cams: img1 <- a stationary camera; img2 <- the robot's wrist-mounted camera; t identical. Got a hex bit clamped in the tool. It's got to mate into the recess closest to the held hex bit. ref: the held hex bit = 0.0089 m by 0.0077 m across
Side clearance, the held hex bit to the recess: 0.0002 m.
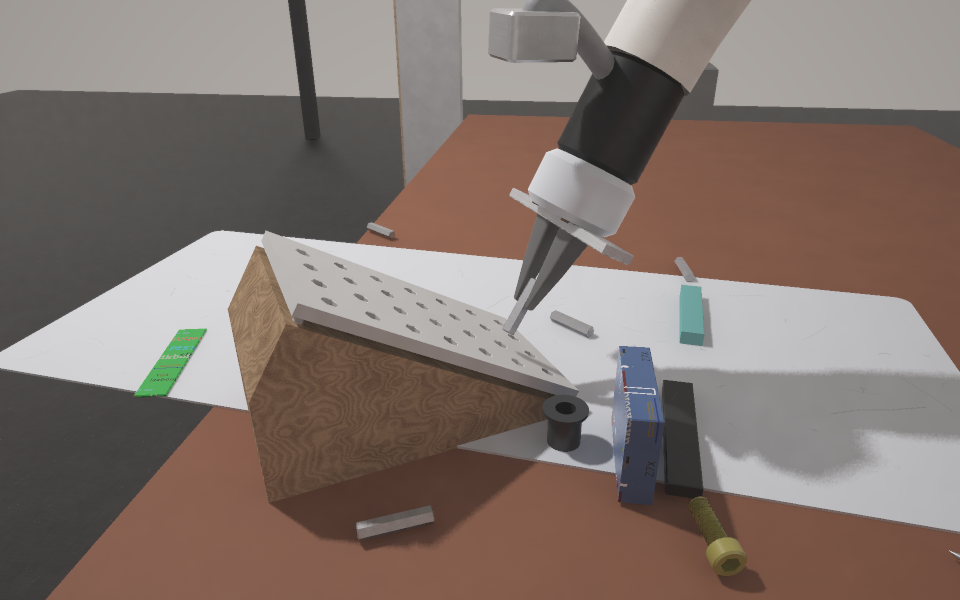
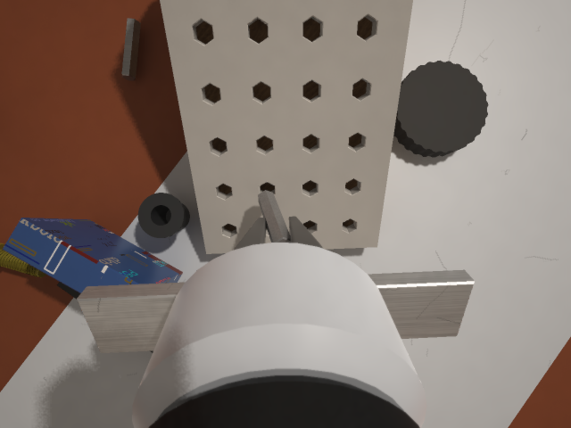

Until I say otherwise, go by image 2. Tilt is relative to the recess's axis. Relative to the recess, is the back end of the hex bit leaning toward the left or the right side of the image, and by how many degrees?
Toward the right side, 13 degrees
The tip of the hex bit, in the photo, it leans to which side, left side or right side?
left
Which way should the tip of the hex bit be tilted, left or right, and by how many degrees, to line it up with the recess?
Right, 13 degrees
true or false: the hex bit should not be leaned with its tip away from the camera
false
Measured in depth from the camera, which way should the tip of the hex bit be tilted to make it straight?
Away from the camera
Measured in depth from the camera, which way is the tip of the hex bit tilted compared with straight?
Toward the camera
